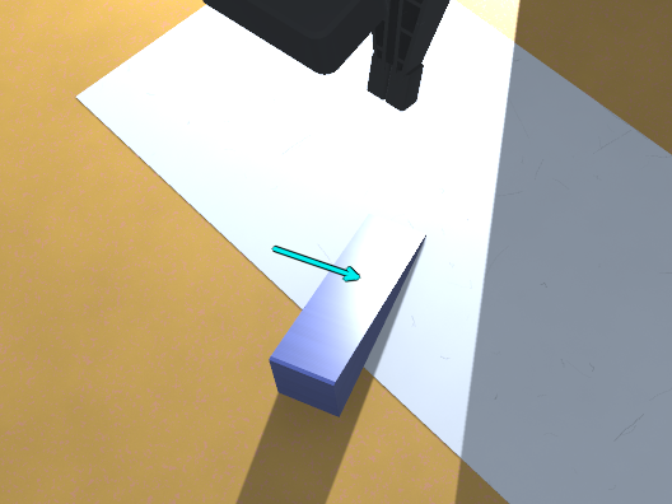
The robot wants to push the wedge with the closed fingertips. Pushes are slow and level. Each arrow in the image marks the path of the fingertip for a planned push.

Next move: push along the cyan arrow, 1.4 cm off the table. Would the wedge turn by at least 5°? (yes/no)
yes
